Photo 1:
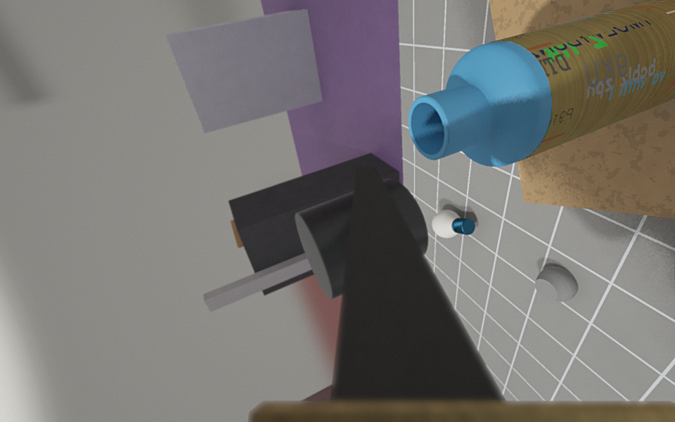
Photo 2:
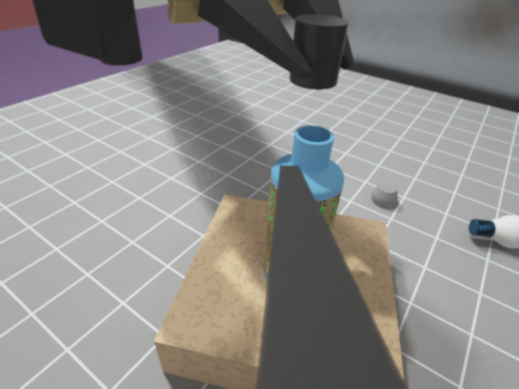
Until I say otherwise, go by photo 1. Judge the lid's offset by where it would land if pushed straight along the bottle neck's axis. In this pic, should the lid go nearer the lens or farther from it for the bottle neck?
Farther
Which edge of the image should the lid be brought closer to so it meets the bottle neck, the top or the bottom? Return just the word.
top
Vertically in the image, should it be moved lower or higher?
Higher
